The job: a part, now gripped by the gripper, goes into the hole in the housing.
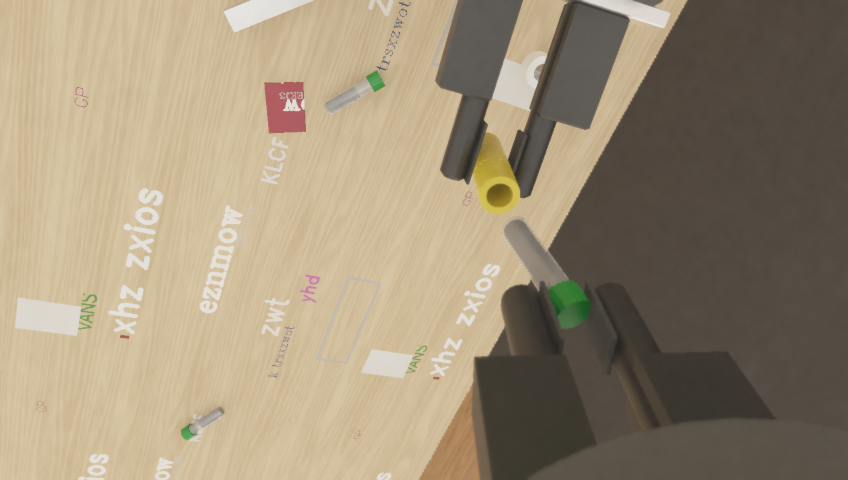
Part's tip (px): [512, 226]
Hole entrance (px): [499, 195]
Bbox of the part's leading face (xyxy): [501, 216, 524, 235]
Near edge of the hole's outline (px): [495, 184]
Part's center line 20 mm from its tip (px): [541, 268]
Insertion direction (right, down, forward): [-0.02, -0.48, 0.88]
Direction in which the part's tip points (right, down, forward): [-0.32, -0.62, 0.71]
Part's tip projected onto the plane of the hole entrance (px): [499, 187]
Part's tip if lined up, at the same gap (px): [512, 234]
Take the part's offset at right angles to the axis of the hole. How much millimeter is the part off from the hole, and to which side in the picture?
1.0 mm to the right
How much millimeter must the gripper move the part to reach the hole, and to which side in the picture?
1.0 mm to the left
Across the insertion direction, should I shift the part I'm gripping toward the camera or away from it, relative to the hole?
I should shift it away from the camera.
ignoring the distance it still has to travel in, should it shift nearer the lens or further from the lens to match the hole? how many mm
further from the lens, 3.0 mm
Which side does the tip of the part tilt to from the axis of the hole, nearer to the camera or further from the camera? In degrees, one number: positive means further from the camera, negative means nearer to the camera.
-18
